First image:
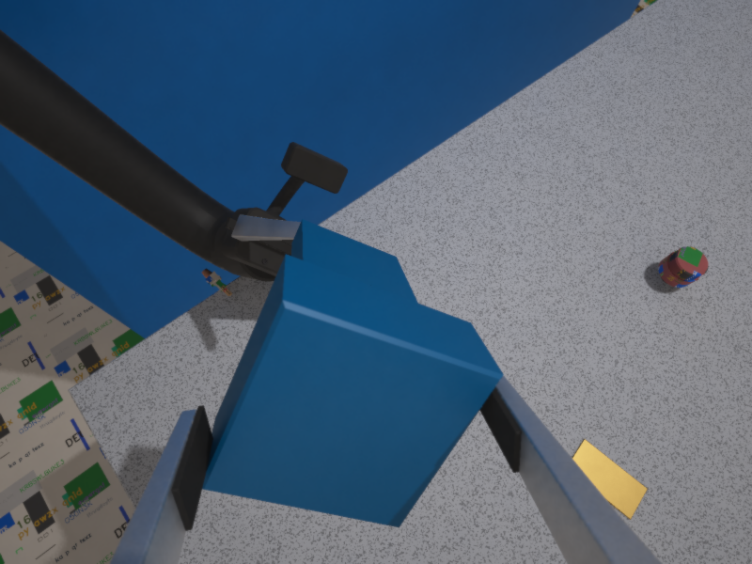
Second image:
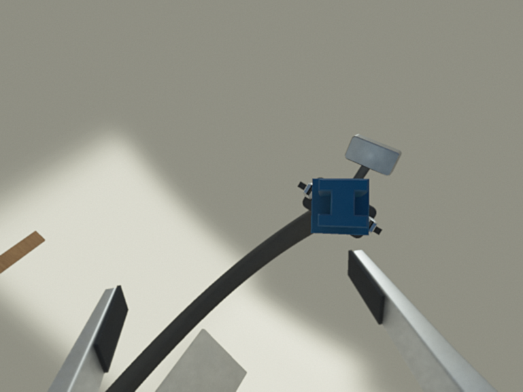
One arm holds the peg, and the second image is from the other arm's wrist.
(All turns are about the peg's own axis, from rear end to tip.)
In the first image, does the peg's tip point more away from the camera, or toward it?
away
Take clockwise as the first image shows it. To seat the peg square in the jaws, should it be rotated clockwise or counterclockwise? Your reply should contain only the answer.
counterclockwise
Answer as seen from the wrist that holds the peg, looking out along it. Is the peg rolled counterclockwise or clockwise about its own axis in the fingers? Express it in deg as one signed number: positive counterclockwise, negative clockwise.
-30
